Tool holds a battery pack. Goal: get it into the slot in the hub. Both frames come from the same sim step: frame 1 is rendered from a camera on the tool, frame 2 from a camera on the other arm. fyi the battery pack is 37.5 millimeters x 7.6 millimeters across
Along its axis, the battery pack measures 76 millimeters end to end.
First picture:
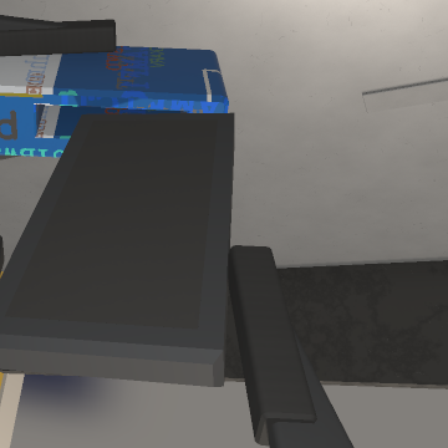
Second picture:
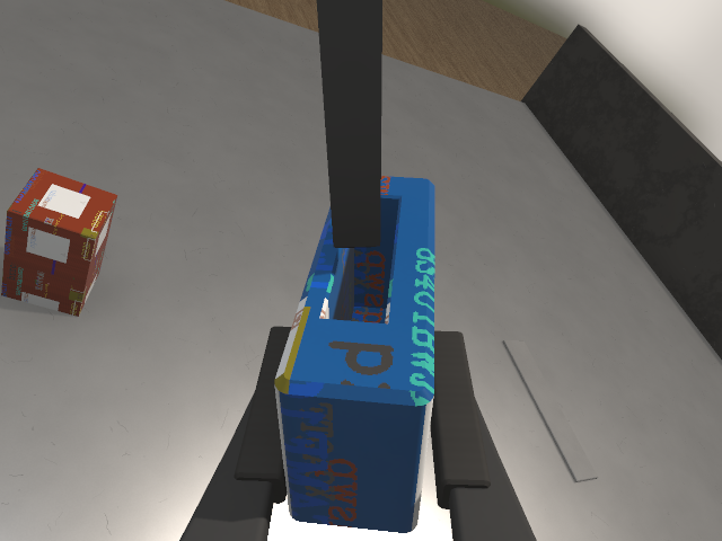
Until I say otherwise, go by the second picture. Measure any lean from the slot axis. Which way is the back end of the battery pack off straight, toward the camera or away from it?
Toward the camera, by 8°.
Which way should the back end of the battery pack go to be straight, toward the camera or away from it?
Away from the camera, by 8°.
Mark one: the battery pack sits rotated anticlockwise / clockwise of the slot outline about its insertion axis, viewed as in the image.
anticlockwise
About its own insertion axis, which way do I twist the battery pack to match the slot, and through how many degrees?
Clockwise, through 8 degrees.
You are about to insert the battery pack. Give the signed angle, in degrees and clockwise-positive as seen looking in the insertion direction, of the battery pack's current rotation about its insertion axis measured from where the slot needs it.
-8°
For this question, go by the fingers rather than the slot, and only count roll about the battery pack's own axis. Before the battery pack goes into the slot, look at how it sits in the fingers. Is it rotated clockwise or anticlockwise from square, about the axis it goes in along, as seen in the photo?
It's rotated anticlockwise from square.
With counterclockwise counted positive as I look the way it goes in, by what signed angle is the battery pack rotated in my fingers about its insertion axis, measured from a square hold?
8°
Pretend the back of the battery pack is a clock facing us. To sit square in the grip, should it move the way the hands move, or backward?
It should move the way the hands move, 8°.
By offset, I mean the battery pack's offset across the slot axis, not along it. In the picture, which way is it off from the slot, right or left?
left
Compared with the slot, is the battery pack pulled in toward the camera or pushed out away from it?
Pushed out
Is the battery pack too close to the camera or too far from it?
Too far
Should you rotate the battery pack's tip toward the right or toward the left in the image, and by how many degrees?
Toward the left, 2°
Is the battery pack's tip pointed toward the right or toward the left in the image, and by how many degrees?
Toward the right, 2°
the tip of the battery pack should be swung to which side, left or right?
left
